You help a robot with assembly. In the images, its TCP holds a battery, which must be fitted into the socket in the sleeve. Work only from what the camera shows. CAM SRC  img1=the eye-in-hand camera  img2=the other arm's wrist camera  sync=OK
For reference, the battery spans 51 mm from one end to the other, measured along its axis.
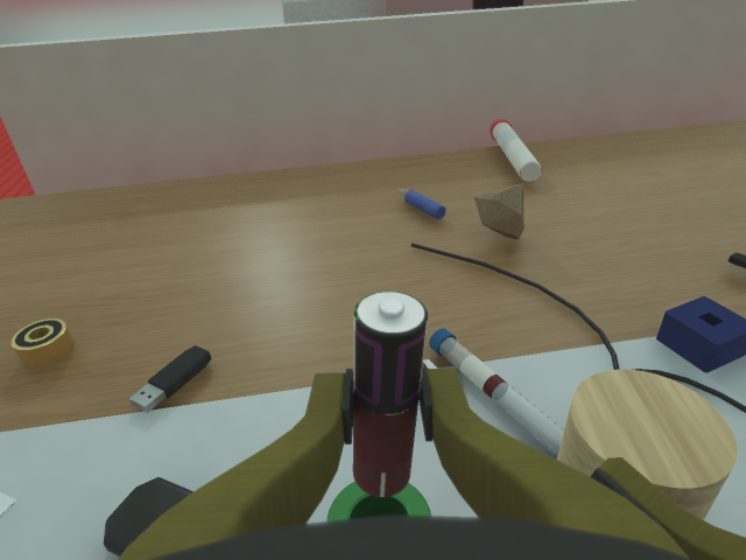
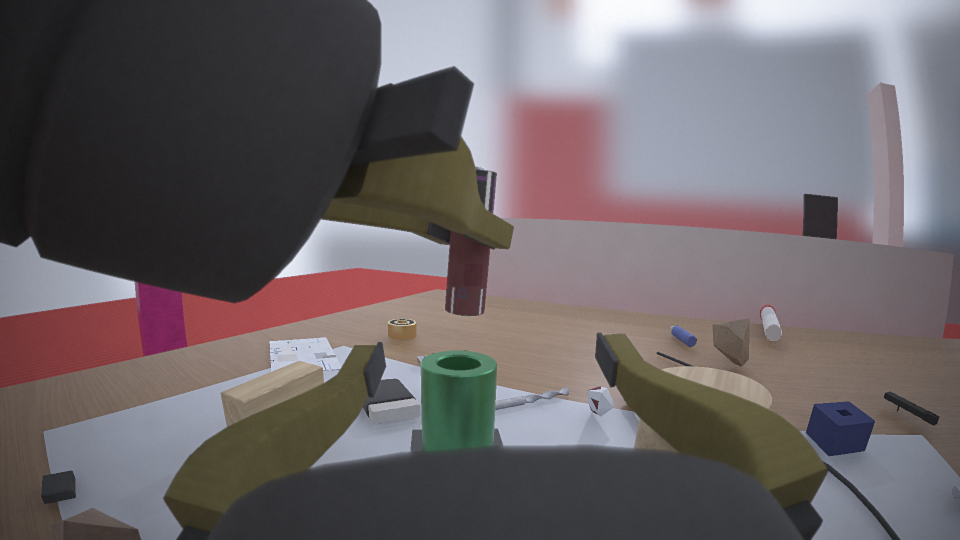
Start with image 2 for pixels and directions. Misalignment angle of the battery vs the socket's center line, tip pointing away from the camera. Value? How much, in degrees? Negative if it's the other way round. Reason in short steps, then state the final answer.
If it were straight, the battery would be seen about 77° from end-on
It's seen about 75° from end-on
Its top leans 77 - 75 = 2° nearer to the camera, so its tip points further from the camera
Answer: 2

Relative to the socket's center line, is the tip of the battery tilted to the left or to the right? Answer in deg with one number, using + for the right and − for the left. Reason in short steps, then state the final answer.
Tip at (464, 311)
50 mm back along its center line: (476, 170)
If it were straight, that would be at (468, 170)
The difference has a component of 8.0 px to the right
At about 2.87 px/mm, that's 8.0 / 2.87 = 2.8 mm
Its top leans asin(2.8 / 50) = 3° that way, so its tip points to the left
Answer: -3

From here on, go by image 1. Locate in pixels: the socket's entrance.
(379, 520)

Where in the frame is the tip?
(381, 471)

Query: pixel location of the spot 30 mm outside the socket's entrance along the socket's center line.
(374, 447)

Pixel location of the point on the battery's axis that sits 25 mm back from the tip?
(385, 401)

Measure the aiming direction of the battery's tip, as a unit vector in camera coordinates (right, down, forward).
[-0.03, 0.83, 0.56]

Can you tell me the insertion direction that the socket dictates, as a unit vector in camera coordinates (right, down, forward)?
[0.05, 0.83, 0.55]

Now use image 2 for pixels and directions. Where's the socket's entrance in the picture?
(458, 362)

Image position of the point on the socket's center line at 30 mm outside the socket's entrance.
(460, 282)

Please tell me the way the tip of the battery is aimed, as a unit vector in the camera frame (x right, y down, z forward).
[-0.09, 0.98, 0.16]

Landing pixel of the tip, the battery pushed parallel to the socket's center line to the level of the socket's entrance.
(463, 362)

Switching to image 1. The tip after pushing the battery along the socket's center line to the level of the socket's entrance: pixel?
(384, 516)
